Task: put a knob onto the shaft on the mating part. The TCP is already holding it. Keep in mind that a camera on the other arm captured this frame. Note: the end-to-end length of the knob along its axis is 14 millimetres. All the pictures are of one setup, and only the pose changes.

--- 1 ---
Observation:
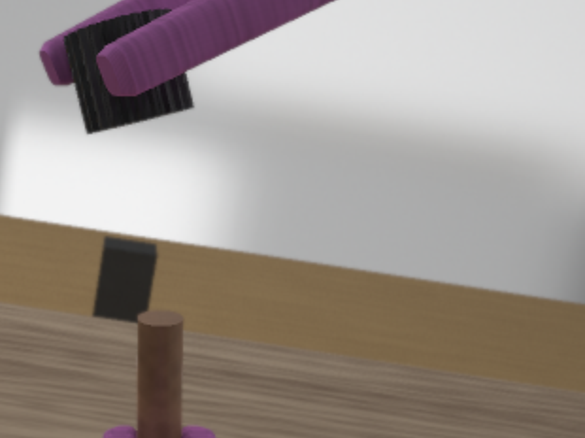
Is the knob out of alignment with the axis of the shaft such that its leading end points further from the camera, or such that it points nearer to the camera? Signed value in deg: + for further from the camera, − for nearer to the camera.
-7
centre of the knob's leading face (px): [140, 121]
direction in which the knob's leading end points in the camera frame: [0.24, 0.96, 0.11]

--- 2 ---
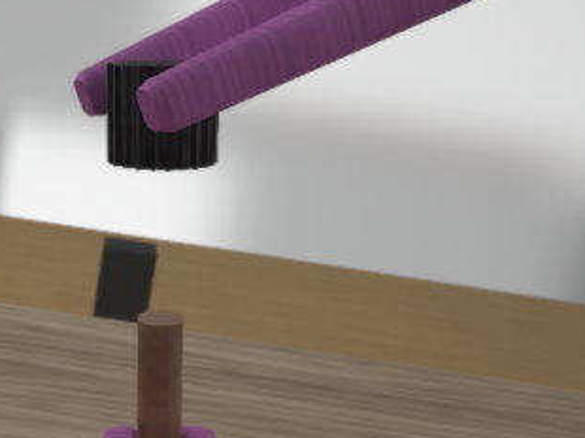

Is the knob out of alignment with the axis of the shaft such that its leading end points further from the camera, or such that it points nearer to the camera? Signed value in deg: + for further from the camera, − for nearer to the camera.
0
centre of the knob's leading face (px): [161, 161]
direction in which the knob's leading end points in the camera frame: [0.01, 0.97, 0.25]

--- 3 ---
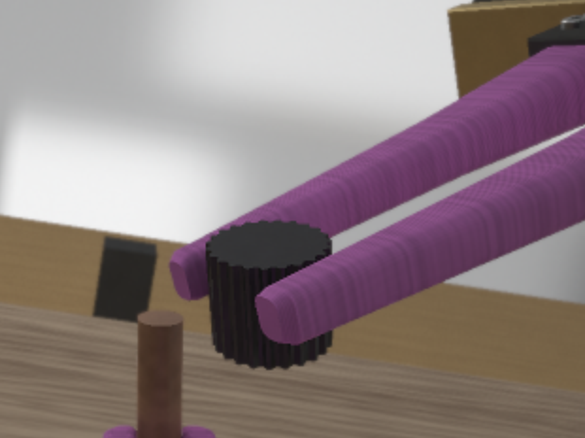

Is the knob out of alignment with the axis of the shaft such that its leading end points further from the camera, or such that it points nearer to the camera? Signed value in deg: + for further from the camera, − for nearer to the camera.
8
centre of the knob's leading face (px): [271, 338]
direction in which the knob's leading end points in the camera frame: [0.12, 0.92, 0.38]

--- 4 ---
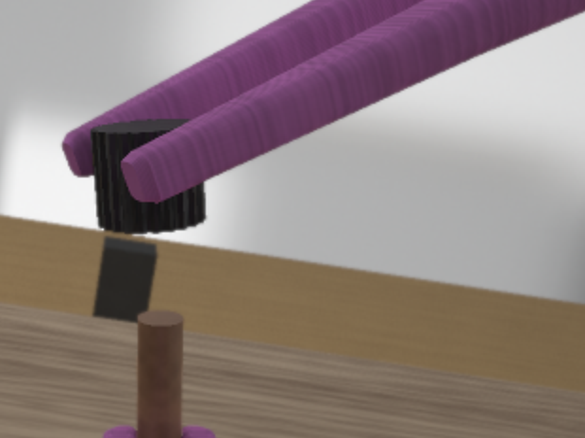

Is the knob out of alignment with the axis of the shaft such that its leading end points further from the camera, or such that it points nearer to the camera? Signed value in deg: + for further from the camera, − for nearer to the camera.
0
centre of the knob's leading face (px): [151, 221]
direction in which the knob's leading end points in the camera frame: [0.07, 0.97, 0.24]

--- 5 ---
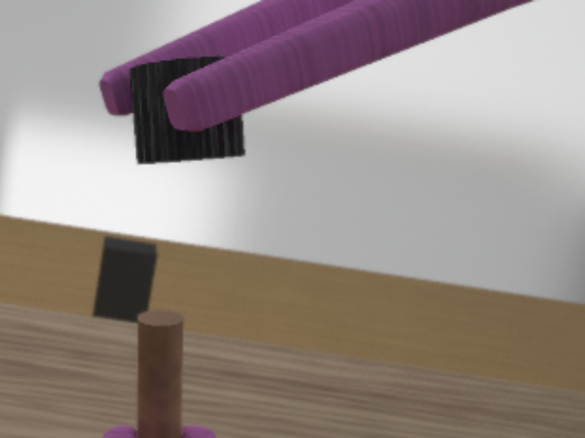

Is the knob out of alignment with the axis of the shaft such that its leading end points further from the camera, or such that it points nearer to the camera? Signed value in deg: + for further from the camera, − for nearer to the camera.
-9
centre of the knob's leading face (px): [190, 160]
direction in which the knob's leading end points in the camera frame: [0.08, 0.99, 0.10]

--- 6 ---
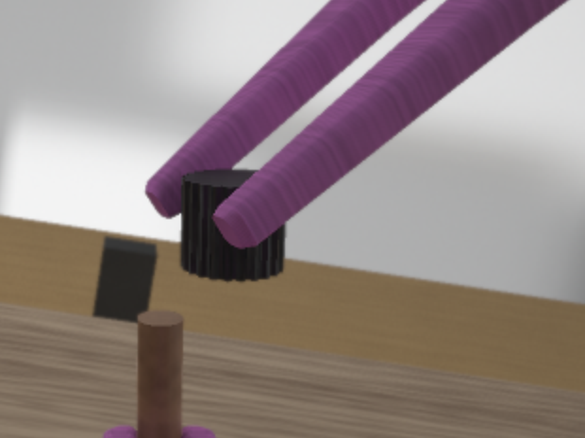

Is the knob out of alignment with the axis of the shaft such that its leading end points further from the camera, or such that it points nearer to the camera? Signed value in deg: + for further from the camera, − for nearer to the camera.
0
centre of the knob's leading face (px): [231, 266]
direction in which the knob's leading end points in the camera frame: [0.01, 0.97, 0.25]

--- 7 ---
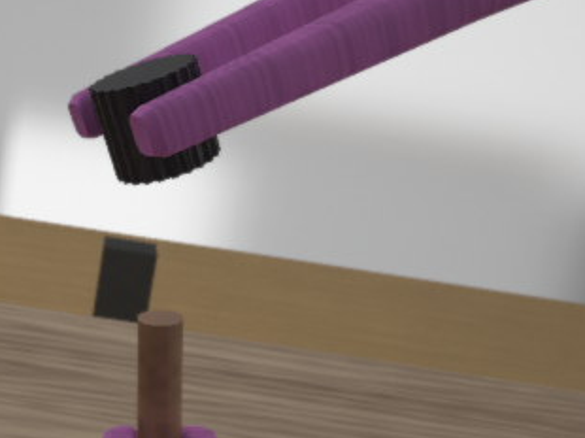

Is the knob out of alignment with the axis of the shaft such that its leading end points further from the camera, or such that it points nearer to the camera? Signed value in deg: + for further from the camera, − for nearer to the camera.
8
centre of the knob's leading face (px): [168, 163]
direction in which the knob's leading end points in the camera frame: [0.30, 0.89, 0.35]

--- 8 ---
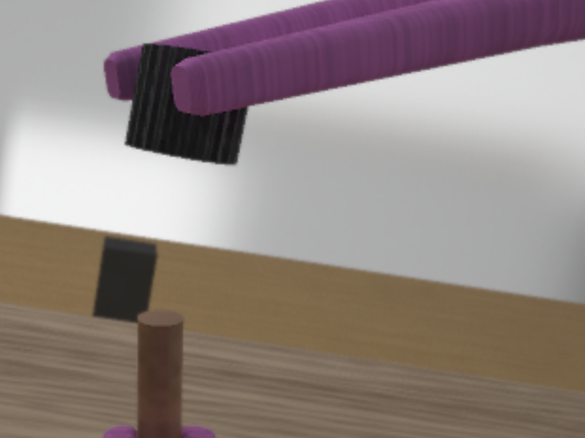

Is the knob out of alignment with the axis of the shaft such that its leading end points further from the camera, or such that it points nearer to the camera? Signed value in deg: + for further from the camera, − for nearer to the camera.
-5
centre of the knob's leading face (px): [180, 154]
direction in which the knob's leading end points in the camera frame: [-0.17, 0.97, 0.17]
